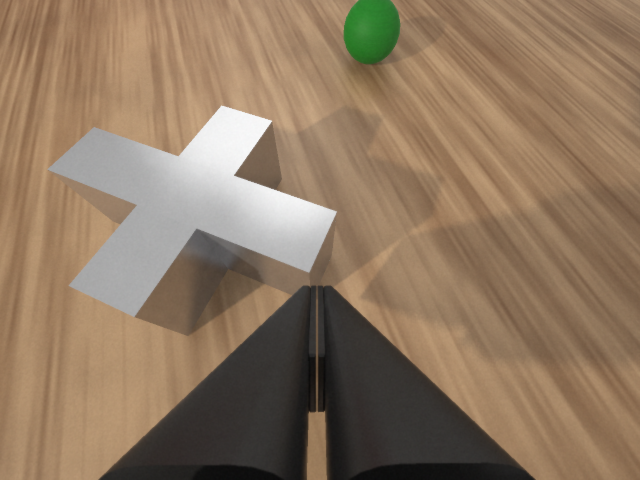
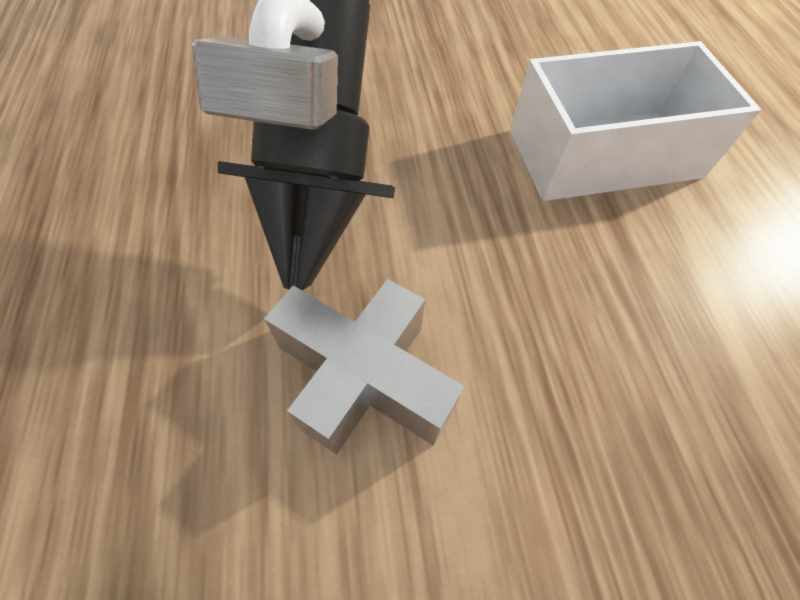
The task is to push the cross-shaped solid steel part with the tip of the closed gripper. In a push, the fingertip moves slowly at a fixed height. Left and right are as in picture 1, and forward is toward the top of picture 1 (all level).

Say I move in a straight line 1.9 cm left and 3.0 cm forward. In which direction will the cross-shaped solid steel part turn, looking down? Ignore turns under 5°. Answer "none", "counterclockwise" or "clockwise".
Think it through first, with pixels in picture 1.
The push goes from [316, 309] to [264, 226].
In picture 1, it goes mostly up.
The center of mass is at [205, 217]. Projected to the push's height, it's at [202, 213].
The push's line passes right of the center of mass.
Pushing up, right of the center of mass, turns it counterclockwise.
Answer: counterclockwise

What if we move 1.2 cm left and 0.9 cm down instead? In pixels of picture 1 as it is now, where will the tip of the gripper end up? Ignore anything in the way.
[282, 314]

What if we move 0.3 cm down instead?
[316, 311]
